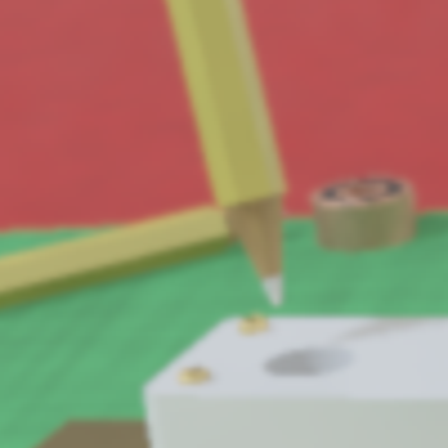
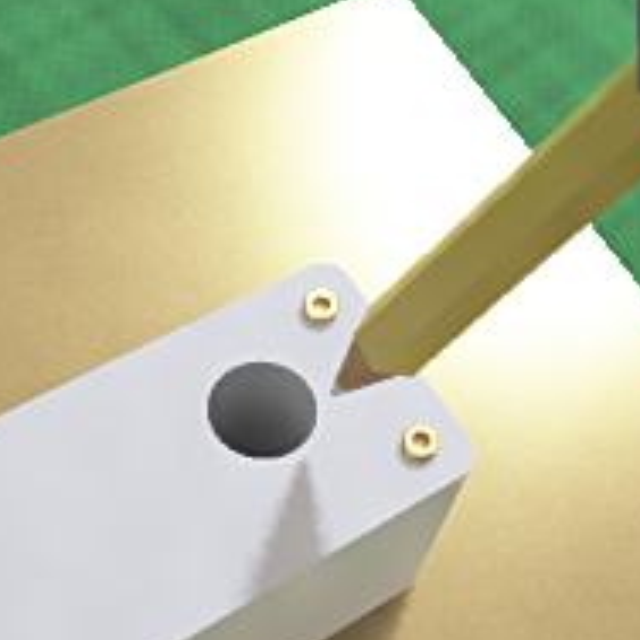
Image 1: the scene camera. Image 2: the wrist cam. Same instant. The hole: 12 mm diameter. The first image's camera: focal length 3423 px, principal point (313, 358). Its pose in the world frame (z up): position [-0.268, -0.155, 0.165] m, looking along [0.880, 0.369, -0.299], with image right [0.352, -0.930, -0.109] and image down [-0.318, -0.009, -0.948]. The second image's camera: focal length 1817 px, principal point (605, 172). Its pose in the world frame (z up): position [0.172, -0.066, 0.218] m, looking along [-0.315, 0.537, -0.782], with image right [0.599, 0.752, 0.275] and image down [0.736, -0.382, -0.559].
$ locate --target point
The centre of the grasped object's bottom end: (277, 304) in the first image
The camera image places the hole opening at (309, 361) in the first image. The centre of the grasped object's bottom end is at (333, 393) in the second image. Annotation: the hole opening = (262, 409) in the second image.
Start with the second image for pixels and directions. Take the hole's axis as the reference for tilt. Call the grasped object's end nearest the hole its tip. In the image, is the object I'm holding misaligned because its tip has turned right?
No

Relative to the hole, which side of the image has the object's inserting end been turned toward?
Left

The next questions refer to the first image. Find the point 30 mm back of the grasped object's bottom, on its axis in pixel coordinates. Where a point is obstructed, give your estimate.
(221, 71)

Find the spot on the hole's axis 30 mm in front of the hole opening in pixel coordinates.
(282, 128)

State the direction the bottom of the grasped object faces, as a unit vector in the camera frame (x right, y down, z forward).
[0.24, 0.97, 0.04]

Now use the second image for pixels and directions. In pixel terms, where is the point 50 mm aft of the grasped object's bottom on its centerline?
(578, 171)

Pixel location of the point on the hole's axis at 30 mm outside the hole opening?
(302, 268)

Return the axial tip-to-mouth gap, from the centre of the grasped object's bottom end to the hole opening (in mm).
6.1 mm

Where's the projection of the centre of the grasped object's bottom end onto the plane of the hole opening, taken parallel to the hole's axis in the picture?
(324, 418)

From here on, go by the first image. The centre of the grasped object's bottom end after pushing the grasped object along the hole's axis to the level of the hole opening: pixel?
(283, 350)

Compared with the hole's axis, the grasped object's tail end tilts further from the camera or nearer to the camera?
Further
